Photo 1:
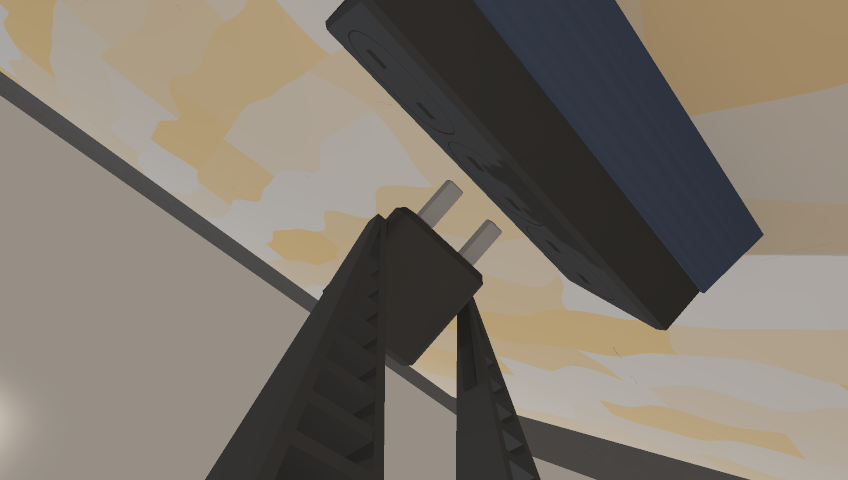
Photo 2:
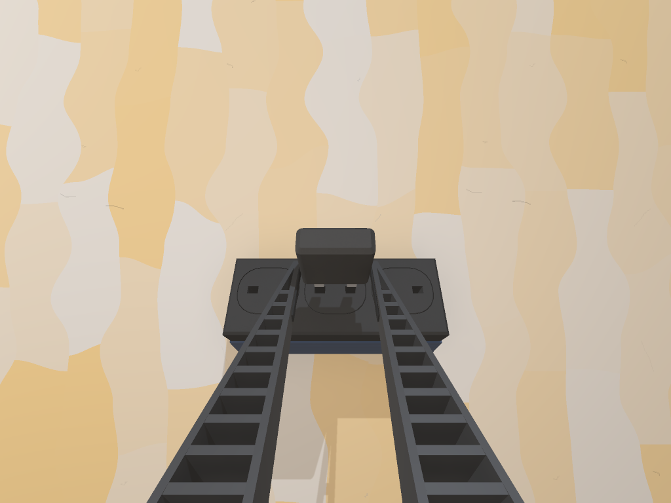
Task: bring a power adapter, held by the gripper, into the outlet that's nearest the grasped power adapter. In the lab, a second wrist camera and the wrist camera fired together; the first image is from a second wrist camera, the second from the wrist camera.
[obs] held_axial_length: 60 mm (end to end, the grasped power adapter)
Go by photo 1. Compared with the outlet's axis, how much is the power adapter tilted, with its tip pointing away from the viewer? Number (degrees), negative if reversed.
0.0
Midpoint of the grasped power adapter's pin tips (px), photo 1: (476, 205)
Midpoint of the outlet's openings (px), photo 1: (495, 184)
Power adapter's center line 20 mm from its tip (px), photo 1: (438, 248)
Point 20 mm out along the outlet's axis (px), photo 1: (457, 227)
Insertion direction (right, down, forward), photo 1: [0.66, -0.75, 0.02]
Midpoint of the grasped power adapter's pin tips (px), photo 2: (335, 284)
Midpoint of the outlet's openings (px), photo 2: (335, 289)
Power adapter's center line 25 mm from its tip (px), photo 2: (335, 268)
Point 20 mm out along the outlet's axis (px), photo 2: (335, 278)
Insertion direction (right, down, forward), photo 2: [0.00, 0.48, 0.88]
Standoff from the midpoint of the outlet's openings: 10 mm
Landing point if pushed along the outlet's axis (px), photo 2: (335, 289)
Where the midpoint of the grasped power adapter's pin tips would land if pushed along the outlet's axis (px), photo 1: (494, 184)
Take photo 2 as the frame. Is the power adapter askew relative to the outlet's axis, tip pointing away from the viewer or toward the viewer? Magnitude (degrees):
0.0°
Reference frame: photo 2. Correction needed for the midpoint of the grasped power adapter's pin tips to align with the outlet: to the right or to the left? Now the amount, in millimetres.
0 mm
